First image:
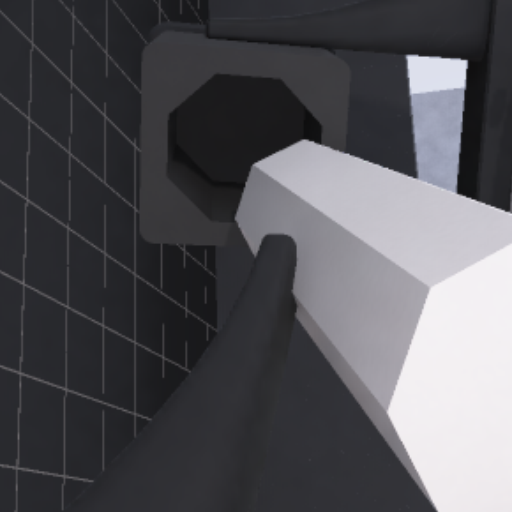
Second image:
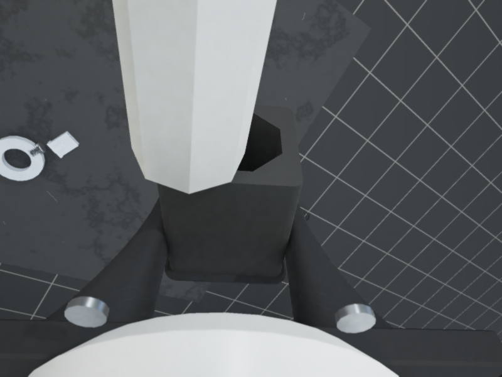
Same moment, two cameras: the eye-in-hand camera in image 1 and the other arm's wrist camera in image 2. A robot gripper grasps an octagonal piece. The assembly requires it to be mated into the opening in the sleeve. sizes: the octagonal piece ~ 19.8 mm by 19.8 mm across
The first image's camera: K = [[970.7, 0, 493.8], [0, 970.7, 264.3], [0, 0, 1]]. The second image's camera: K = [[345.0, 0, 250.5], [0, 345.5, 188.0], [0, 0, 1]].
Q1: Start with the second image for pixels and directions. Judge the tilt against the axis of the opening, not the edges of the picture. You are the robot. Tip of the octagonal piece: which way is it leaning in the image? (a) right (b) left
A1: b
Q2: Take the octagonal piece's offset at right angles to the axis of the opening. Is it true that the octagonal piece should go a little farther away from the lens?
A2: Yes
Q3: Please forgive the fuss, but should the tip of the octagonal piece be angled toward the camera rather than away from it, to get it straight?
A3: Yes
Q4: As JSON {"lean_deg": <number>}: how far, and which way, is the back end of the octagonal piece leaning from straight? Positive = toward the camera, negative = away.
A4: {"lean_deg": 6}
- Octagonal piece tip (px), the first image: (309, 212)
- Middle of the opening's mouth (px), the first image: (245, 150)
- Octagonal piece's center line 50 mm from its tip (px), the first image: (399, 279)
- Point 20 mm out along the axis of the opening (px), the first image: (249, 176)
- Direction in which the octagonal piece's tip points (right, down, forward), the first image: [-0.35, -0.18, 0.92]
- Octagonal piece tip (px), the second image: (189, 150)
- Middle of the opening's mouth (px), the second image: (232, 137)
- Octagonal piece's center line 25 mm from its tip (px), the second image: (195, 20)
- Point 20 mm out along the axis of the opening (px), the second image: (236, 46)
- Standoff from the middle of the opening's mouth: 3 mm
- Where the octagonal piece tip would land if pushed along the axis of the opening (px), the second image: (190, 163)
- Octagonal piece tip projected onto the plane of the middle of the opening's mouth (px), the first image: (307, 207)
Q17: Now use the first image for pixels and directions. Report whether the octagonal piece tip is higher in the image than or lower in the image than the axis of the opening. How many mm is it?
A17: Lower, 9 mm
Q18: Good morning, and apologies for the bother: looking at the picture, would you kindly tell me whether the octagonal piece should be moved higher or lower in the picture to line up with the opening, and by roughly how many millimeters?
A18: Higher, by 9 mm
